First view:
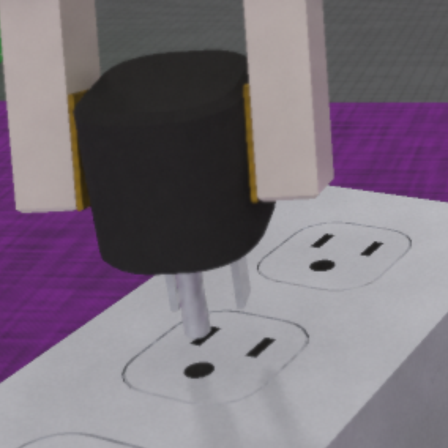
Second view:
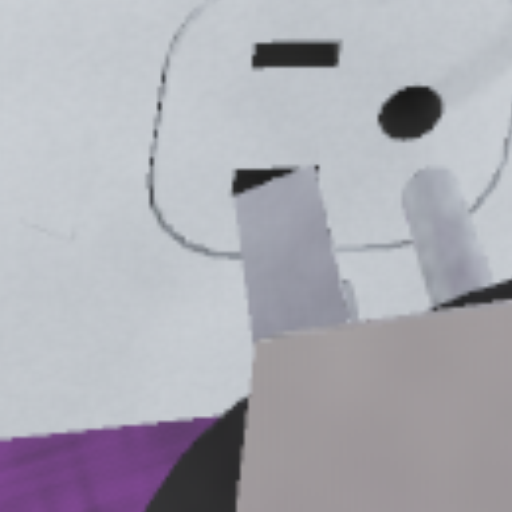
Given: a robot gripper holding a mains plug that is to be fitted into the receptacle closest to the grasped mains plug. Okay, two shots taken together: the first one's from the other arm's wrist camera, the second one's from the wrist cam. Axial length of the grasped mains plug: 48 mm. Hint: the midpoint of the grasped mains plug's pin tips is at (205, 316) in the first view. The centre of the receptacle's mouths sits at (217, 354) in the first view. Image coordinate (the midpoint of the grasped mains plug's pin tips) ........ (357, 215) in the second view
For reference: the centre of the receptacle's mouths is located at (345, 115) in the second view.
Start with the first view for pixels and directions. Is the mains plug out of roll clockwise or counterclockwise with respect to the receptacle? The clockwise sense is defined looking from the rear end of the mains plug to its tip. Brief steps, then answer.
Across its tip, its midline runs from (168, 318) to (242, 314)
Matched to the receptacle, that would run from (174, 310) to (237, 322)
So it's rolled about 22° counterclockwise
Answer: Counterclockwise

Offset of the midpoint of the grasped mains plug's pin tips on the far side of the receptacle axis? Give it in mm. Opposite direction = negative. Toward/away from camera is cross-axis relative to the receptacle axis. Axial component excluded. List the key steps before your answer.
The first view: tip at (205, 316), receptacle at (217, 354)
The second view: tip at (357, 215), receptacle at (345, 115)
Let g be the gap along the axis, d the offset away from the first view's camera, and s the offset to the right in the first view
s ≈ -1.4 mm
In the first view it looks 7.3 mm out along the axis: 0.87 g + 0.49 d = 7.3
In the second view it looks -0.6 mm across the axis (right is positive): -0.94 d - 0.34 s = -0.6
Solving: g = 7.7 mm, d = 1.1 mm
Answer: 1.1

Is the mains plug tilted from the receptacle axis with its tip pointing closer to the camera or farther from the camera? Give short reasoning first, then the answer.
Tip at (205, 316)
30 mm back along its center line: (182, 171)
If it were straight, that would be at (188, 168)
The difference has a component of 1.9 px closer to the camera
At about 1.98 px/mm, that's 1.9 / 1.98 = 1.0 mm
Its rear end leans asin(1.0 / 30) = 2° that way, so its tip points farther from the camera
Answer: Farther

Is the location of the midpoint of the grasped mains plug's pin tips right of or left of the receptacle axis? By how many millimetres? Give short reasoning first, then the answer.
Tip at (205, 316), receptacle at (217, 354)
Gap along the axis ≈ 7.8 mm
Pushed straight in, it lands at (209, 352)
Its miss has a component of 7.5 px left
Scale that way ≈ 5.41 px/mm
Offset = 7.5 / 5.41 = 1.4 mm
Answer: 1.4 mm left

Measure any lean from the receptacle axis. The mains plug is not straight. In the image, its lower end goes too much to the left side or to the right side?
right

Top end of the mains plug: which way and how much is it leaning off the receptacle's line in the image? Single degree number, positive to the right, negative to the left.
-2°

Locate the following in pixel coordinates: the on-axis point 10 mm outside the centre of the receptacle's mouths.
(212, 307)

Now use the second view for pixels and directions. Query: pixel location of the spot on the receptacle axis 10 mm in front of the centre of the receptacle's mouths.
(367, 222)

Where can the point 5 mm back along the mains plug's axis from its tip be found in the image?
(372, 276)

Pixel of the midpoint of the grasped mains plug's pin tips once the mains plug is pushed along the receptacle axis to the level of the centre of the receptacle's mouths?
(341, 133)

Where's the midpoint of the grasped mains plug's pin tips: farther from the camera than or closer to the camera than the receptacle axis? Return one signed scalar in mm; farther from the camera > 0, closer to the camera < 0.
1.7

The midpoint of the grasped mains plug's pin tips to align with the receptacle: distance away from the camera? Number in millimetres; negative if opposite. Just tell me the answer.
-1.7
